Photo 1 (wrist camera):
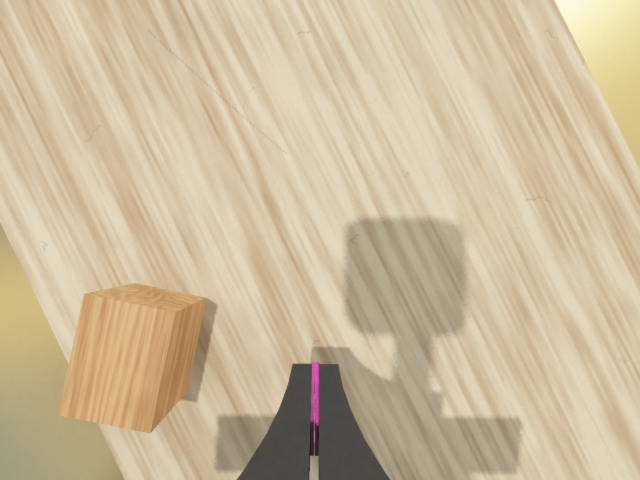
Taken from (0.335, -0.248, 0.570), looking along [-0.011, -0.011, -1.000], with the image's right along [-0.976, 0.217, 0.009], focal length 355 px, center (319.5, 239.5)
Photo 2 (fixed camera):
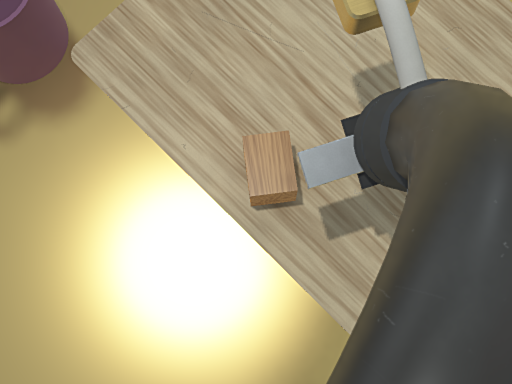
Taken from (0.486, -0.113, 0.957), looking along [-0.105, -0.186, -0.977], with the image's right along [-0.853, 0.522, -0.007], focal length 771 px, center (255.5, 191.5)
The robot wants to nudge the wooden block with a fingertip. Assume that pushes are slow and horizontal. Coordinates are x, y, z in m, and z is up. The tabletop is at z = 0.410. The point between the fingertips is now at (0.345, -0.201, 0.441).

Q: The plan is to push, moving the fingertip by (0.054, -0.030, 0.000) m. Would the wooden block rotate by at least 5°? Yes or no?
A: Yes

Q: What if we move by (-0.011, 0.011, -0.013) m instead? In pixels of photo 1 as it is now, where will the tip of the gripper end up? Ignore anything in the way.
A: (349, 385)

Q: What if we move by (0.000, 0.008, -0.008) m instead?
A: (319, 388)

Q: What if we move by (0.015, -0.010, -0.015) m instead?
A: (273, 345)

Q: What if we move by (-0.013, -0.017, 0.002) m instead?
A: (340, 324)

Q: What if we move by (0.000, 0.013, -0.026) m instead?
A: (322, 382)

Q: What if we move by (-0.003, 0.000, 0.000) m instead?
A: (323, 374)
